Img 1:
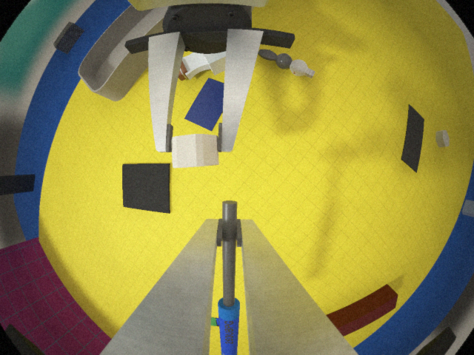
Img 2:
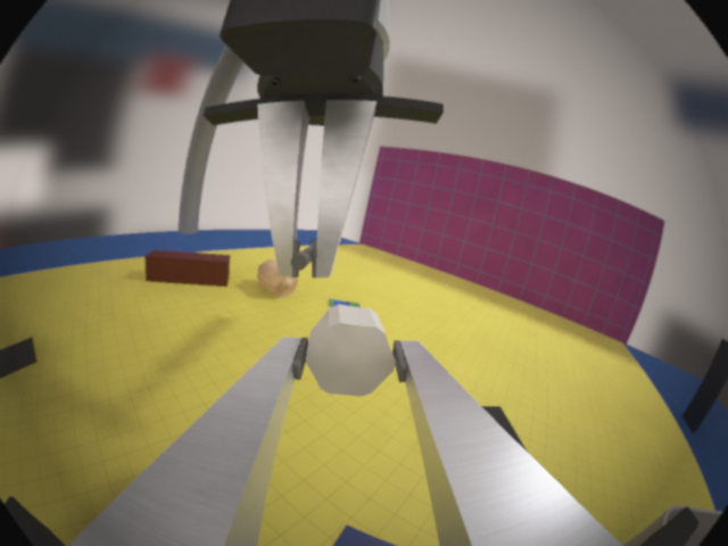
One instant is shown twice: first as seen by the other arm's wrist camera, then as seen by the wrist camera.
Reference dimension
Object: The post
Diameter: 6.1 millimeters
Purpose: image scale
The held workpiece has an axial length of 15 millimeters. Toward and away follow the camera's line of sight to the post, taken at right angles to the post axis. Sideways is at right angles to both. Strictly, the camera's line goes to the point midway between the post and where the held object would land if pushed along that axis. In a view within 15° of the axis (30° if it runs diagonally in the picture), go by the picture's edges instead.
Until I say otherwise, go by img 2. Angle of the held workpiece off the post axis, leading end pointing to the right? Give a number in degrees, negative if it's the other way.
-4

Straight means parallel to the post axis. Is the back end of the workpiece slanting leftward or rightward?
It slants rightward.

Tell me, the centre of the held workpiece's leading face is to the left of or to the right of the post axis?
right

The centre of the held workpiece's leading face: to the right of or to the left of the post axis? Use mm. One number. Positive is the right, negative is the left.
26

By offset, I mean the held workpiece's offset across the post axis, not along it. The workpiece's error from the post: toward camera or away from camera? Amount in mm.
Away from camera, 15 mm.

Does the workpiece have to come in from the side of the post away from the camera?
Yes
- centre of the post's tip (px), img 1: (229, 202)
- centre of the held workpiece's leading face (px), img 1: (195, 166)
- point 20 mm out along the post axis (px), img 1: (230, 152)
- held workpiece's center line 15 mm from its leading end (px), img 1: (193, 138)
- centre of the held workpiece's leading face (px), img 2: (348, 339)
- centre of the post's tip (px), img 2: (298, 262)
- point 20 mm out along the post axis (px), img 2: (284, 273)
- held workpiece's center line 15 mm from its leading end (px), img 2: (351, 362)
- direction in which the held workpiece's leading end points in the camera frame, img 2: [-0.11, -0.24, 0.96]
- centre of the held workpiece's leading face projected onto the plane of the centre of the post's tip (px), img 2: (349, 323)
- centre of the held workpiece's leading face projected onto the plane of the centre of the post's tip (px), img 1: (195, 190)
